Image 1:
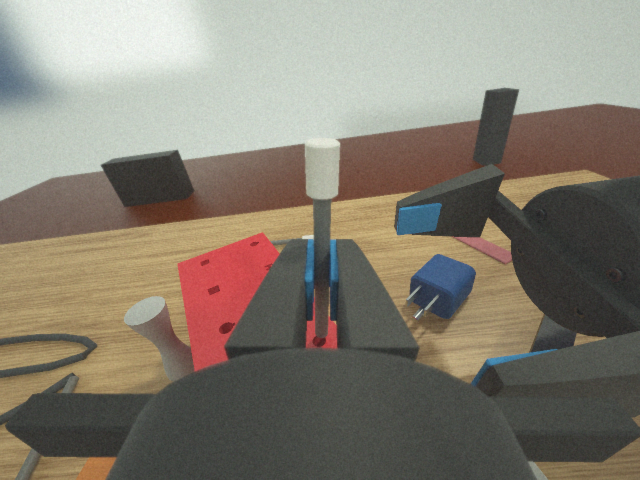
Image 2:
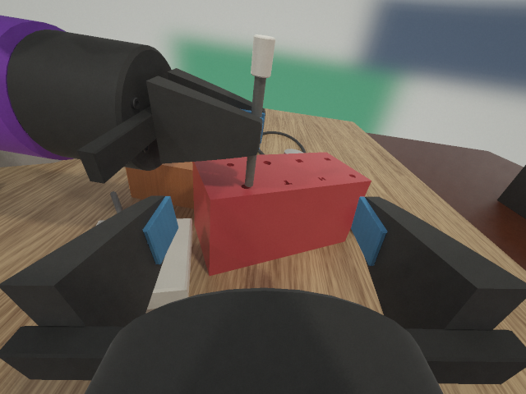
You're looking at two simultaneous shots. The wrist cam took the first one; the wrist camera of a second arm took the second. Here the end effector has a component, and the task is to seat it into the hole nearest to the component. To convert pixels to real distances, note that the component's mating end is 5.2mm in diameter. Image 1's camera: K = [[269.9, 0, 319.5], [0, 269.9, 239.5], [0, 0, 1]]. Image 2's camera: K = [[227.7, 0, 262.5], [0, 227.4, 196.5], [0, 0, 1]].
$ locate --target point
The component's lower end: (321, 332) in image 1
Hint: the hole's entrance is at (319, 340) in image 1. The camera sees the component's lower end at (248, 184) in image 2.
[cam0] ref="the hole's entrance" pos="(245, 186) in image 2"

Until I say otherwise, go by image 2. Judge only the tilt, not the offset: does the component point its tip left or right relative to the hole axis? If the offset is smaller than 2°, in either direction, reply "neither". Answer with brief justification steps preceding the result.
Tip at (248, 184)
50 mm back along its center line: (258, 97)
If it were straight, that would be at (259, 94)
The difference has a component of 0.9 px left
At about 2.13 px/mm, that's 0.9 / 2.13 = 0.4 mm
Its back end leans asin(0.4 / 50) = 0° that way
So: neither
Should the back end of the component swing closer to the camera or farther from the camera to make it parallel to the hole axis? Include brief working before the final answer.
If it were straight, the component would be seen about 61° from end-on
It's seen about 54° from end-on
Its back end leans 61 - 54 = 7° closer to the camera, so its tip points farther from the camera
So: farther
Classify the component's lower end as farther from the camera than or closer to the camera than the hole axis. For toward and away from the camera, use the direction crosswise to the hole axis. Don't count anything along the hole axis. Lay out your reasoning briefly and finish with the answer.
Image 2: tip at (248, 184), hole at (245, 186)
Image 1: tip at (321, 332), hole at (319, 340)
Let g be the gap along the axis, d the offset away from image 2's camera, and s the offset to the right in image 2
s ≈ 1.8 mm
In image 2 it looks 1.5 mm out along the axis: 0.87 g + 0.5 d = 1.5
In image 1 it looks 1.5 mm across the axis (right is positive): -1.0 d + 0.07 s = 1.5
Solving: g = 2.5 mm, d = -1.4 mm
So: closer
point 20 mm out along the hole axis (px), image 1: (312, 305)
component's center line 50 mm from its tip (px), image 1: (322, 222)
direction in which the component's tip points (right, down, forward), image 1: [0.00, 0.84, 0.55]
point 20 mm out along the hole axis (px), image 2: (249, 155)
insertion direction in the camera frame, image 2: [-0.13, 0.84, 0.53]
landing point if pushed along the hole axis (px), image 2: (248, 188)
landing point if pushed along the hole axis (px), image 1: (322, 336)
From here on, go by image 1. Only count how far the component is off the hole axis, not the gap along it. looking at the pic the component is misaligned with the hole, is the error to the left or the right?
to the right
